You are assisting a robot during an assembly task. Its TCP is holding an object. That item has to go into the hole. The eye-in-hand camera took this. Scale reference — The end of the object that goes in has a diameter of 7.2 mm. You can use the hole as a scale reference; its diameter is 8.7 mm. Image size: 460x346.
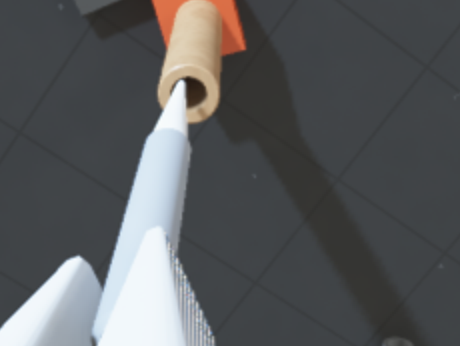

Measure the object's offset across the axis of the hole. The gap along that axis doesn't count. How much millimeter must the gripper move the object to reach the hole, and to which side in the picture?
2 mm to the right
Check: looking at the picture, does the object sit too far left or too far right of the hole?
Too far left
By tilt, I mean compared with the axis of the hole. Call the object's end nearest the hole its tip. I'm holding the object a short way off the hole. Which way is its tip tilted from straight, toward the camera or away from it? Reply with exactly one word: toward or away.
away
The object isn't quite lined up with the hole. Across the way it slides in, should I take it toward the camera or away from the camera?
away
